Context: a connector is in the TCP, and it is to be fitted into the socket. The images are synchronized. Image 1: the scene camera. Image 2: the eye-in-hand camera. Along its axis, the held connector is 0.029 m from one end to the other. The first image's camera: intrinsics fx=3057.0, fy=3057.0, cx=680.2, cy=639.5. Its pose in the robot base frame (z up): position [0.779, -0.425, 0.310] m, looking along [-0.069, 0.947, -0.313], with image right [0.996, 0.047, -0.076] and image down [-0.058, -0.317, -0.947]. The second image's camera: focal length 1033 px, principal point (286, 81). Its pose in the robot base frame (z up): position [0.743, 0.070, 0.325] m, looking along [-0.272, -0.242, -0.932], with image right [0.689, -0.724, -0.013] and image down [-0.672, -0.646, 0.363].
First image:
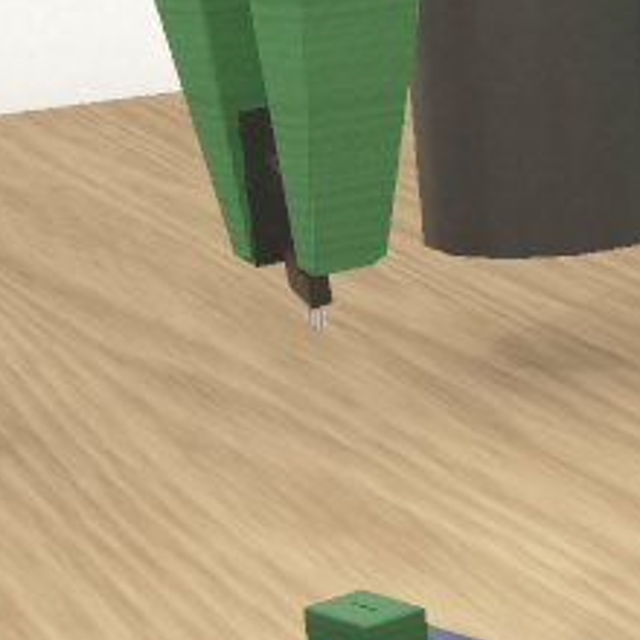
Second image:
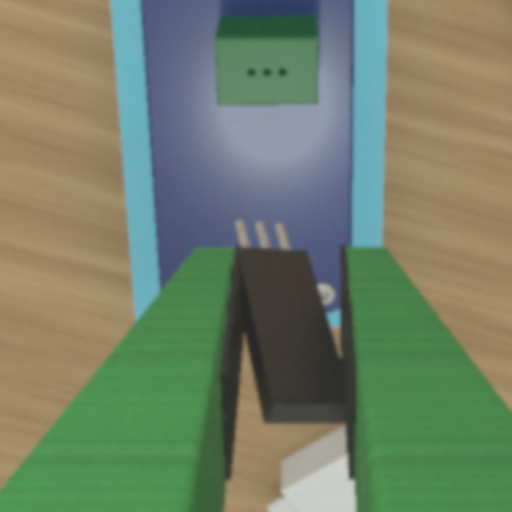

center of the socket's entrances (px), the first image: (363, 606)
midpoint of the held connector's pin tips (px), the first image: (318, 330)
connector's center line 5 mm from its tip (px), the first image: (312, 302)
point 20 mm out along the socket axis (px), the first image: (349, 484)
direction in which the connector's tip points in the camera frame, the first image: [0.10, 0.81, 0.58]
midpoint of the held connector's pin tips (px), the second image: (259, 224)
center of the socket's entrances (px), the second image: (267, 72)
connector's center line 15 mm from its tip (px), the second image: (283, 313)
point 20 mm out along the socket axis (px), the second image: (262, 121)
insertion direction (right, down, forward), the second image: [0.01, -0.36, 0.93]
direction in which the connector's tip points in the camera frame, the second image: [-0.19, -0.55, 0.81]
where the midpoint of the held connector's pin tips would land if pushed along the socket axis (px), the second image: (270, 88)
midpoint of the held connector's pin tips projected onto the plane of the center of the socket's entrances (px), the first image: (350, 611)
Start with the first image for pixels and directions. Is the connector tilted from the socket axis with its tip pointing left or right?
right
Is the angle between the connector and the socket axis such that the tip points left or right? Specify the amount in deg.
right, 4.0 degrees
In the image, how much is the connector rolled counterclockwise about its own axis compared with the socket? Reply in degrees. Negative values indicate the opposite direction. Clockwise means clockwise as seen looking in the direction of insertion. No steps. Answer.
-14.0
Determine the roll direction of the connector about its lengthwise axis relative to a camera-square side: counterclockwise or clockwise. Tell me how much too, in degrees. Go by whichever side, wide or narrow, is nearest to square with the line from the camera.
Hard to tell from this view: probably between 0.0 degrees and 34.0 degrees counterclockwise. I'd look again from closer, or from another side.
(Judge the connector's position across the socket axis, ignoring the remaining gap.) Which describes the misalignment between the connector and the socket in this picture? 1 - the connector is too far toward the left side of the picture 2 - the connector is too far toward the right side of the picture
1
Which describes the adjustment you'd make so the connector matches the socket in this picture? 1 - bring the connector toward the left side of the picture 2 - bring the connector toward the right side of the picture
2
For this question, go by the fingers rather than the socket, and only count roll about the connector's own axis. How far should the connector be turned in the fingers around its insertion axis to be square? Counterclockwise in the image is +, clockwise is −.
15.3°
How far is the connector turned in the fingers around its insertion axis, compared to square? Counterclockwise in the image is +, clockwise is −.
-15.3°
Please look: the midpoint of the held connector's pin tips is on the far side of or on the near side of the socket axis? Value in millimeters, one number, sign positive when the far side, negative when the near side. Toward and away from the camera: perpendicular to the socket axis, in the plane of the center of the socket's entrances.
-1.9
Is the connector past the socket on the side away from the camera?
No
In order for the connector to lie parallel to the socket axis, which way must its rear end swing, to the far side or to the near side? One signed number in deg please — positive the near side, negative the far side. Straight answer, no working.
-17.0
